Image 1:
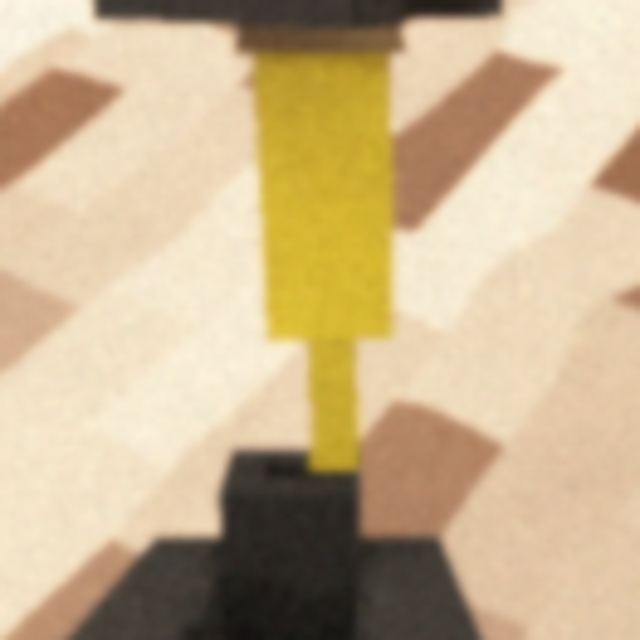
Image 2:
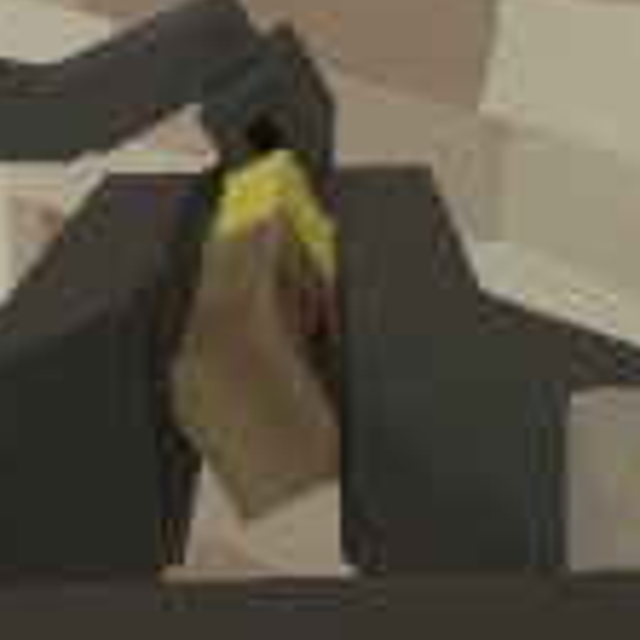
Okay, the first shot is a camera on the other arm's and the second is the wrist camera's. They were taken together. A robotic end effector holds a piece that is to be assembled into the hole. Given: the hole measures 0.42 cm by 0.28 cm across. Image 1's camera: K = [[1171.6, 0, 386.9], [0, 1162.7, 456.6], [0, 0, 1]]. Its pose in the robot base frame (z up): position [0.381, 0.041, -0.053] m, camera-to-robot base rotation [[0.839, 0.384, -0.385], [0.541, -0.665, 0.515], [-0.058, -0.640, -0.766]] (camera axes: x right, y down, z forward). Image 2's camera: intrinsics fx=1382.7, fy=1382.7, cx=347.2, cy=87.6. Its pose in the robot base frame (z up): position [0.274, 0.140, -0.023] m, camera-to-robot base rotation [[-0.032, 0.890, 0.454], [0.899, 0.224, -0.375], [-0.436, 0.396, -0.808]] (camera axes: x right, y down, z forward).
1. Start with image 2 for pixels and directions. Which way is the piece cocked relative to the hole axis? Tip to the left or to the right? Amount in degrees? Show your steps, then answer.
Tip at (286, 169)
50 mm back along its center line: (259, 412)
If it were straight, that would be at (252, 424)
The difference has a component of 5.0 px to the right
At about 16.29 px/mm, that's 5.0 / 16.29 = 0.3 mm
Its back end leans asin(0.3 / 50) = 0° that way
=> 0°

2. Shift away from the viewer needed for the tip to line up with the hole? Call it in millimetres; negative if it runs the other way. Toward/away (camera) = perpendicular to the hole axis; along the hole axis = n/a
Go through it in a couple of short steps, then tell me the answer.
Image 2: tip at (286, 169), hole at (265, 141)
Image 1: tip at (335, 466), hole at (292, 469)
Let g be the gap along the axis, d the offset away from image 2's camera, and s the offset to the right in image 2
s ≈ 2.4 mm
In image 2 it looks 2.3 mm out along the axis: 0.3 g + 0.95 d - 0.03 s = 2.3
In image 1 it looks 0.2 mm out along the axis: 0.92 g - 0.27 d + 0.28 s = 0.2
Solving: g = 0.2 mm, d = 2.4 mm
=> -2.4

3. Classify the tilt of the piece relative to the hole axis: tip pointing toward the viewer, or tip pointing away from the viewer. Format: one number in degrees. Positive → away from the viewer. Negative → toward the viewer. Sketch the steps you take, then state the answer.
If it were straight, the piece would be seen about 18° from end-on
It's seen about 17° from end-on
Its back end leans 18 - 17 = 1° toward the viewer, so its tip points away from the viewer
=> 1
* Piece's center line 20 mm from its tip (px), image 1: (328, 213)
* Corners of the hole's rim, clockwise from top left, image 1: (267, 463), (320, 463), (318, 476), (264, 476)
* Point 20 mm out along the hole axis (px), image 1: (284, 218)
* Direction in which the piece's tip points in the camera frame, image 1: [0.01, 0.93, 0.36]
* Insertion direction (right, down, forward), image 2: [0.00, -0.26, 0.97]
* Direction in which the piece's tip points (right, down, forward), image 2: [-0.01, -0.24, 0.97]
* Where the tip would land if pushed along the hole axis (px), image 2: (286, 169)
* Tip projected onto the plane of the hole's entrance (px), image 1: (335, 468)
